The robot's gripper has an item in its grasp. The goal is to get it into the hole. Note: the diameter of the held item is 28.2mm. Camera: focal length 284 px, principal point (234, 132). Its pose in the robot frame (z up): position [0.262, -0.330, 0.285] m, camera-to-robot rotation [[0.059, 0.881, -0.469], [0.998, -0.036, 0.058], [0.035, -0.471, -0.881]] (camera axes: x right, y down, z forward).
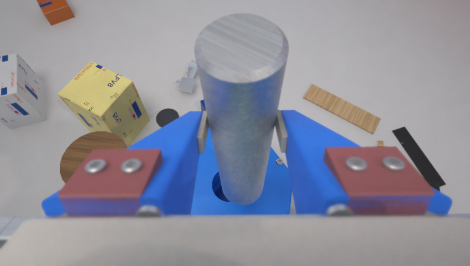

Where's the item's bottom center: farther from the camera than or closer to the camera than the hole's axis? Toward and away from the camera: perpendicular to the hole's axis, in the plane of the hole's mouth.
Closer
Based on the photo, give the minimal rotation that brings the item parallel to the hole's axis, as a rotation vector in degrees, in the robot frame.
[-3, 1, 0]
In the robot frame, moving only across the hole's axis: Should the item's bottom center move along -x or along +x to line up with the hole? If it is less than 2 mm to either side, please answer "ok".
-x
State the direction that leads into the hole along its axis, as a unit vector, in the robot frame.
[0.00, 0.00, -1.00]
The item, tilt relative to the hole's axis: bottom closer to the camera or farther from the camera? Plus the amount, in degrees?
Closer, 1 deg
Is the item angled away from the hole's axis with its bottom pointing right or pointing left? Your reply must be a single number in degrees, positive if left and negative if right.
-4
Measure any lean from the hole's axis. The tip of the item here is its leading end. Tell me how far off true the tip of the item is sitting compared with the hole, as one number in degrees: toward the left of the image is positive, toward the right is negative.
-4°
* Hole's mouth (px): (229, 184)
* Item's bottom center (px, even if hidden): (242, 185)
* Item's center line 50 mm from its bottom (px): (242, 155)
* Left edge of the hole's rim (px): (212, 182)
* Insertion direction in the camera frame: [-0.03, 0.47, 0.88]
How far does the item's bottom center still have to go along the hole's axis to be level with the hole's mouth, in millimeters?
Can't tell exactly at this size: roughly 18 to 42 mm. A closer look would help.
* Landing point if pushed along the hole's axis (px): (240, 197)
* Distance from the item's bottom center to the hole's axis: 14 mm
